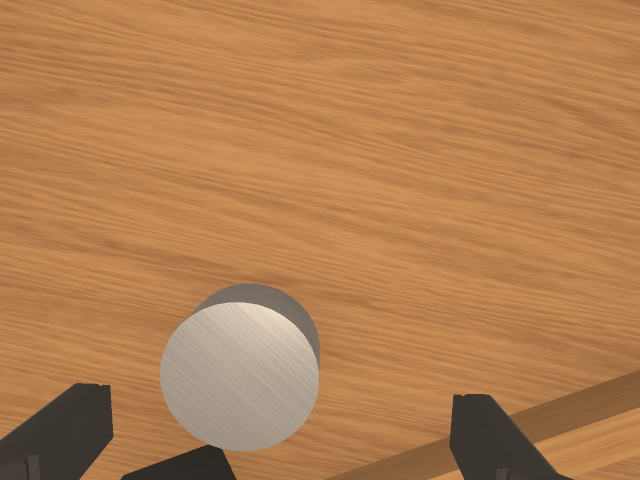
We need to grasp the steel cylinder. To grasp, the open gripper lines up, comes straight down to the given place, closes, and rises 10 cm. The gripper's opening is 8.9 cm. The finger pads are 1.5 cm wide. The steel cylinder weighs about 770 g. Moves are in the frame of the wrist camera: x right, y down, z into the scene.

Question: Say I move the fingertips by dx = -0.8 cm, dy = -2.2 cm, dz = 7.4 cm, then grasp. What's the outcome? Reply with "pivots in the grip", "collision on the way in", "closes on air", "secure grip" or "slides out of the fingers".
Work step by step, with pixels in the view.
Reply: Open fingertips: [179, 292] and [379, 297]
Their height above the table: 1.2 cm
Way in: clear.
The fingers overlap it by 1.7 cm from their tips.
They meet a corner or a slope.
That's too steep for friction to hold.
Answer: slides out of the fingers
